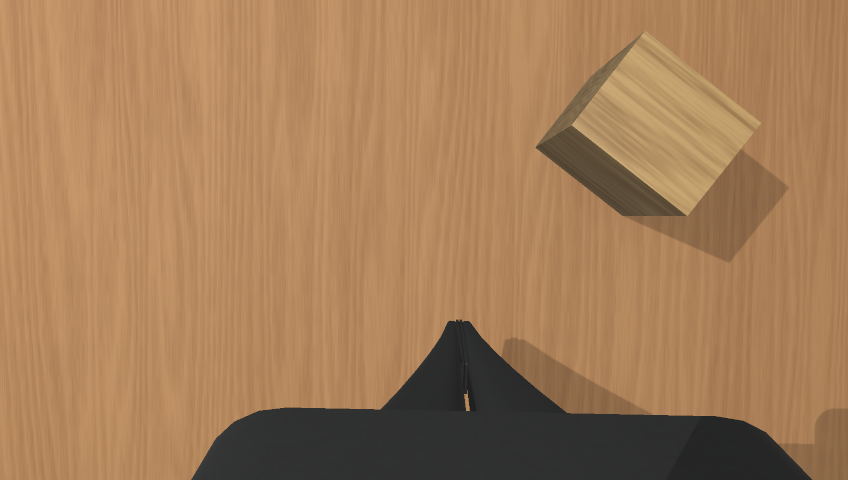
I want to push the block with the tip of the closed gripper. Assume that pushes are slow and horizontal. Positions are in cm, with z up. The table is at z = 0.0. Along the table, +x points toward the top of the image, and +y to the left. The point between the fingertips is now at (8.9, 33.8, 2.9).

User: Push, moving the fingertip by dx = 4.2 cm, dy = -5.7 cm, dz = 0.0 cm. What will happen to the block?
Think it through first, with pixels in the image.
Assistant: The push goes from (458, 332) to (665, 180).
In the image, it goes mostly right.
The center of mass is at (632, 137). Projected to the push's height, it's at (641, 133).
The push's line passes below the center of mass.
Pushing right, below the center of mass, turns it counterclockwise.
Answer: It slides, and turns counterclockwise by about 25° (seen from above).
